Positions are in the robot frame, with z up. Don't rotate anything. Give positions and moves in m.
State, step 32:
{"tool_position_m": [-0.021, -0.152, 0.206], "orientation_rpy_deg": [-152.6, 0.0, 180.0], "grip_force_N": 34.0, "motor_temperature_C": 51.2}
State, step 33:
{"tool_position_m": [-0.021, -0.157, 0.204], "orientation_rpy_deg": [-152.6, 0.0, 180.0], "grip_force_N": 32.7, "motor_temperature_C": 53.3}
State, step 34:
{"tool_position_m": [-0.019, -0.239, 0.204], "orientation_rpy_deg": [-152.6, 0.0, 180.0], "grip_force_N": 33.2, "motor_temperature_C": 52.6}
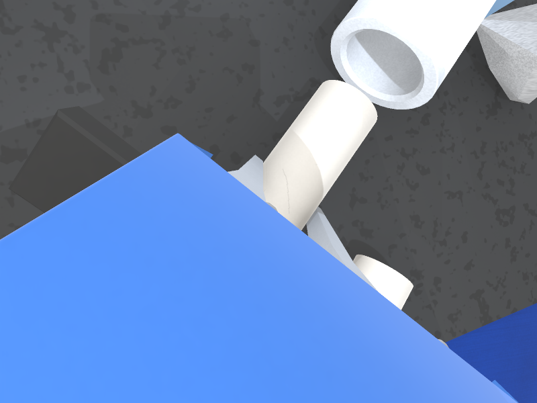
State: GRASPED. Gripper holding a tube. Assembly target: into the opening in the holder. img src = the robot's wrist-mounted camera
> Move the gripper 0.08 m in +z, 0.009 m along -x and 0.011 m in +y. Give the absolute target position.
[-0.028, -0.228, 0.284]
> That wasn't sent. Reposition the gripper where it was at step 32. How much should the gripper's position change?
[-0.002, 0.087, 0.002]
